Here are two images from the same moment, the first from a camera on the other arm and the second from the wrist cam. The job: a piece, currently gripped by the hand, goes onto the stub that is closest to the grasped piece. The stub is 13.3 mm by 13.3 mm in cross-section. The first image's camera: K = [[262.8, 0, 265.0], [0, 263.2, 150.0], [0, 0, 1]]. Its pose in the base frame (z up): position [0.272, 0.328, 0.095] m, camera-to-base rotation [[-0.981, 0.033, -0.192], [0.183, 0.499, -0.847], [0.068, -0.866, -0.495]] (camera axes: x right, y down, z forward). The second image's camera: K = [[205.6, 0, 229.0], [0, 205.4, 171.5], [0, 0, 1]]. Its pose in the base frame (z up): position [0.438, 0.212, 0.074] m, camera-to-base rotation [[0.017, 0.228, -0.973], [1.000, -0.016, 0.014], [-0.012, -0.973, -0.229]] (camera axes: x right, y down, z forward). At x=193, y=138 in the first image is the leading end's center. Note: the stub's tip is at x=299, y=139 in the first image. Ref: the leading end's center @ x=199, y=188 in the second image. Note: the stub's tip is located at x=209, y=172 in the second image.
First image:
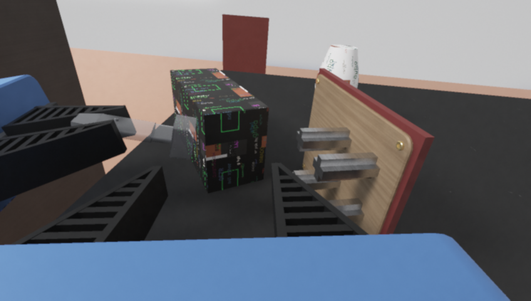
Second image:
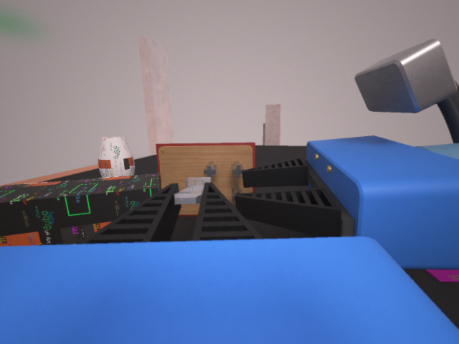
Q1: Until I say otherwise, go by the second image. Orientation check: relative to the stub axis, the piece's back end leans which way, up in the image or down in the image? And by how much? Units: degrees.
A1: Up, 12°
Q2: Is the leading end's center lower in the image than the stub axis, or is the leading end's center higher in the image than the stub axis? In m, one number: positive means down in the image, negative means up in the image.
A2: -0.001
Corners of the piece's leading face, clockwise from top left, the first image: x=196, y=117, x=195, y=130, x=190, y=160, x=192, y=145
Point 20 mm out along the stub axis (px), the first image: x=267, y=140
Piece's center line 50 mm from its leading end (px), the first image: x=93, y=123
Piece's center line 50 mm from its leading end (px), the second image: x=188, y=198
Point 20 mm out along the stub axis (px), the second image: x=208, y=176
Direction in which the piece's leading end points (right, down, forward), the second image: [-0.02, -0.02, 1.00]
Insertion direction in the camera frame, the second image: [-0.02, -0.23, 0.97]
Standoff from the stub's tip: 0.062 m
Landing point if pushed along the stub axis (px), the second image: x=206, y=171
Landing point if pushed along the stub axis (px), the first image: x=298, y=136
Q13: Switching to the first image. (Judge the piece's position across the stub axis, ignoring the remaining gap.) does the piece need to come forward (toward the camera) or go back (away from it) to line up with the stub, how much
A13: forward, 2 mm
